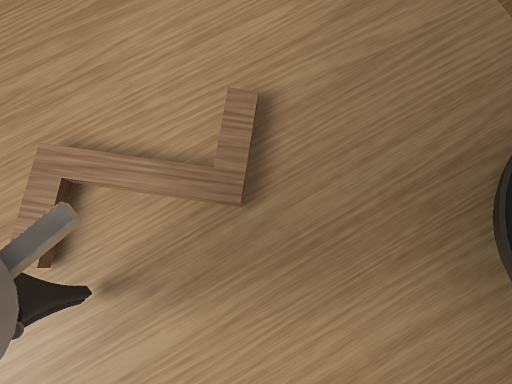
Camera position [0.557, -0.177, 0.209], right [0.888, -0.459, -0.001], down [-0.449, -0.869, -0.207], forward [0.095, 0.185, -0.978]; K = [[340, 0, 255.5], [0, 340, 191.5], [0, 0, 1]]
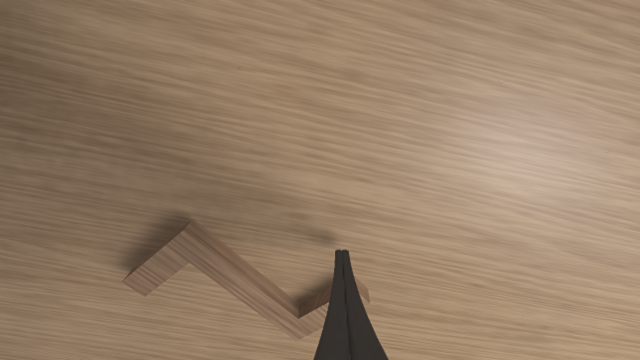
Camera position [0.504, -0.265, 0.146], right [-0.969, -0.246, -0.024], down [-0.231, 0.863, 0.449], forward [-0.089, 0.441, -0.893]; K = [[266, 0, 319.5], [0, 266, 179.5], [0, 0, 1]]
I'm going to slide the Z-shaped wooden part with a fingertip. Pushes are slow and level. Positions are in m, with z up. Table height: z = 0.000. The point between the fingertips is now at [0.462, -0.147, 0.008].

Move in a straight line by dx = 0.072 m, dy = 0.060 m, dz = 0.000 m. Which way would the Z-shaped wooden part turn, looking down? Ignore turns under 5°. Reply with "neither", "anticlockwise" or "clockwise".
neither

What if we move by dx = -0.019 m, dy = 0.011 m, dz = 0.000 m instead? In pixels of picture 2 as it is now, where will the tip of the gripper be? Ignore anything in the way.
[363, 269]
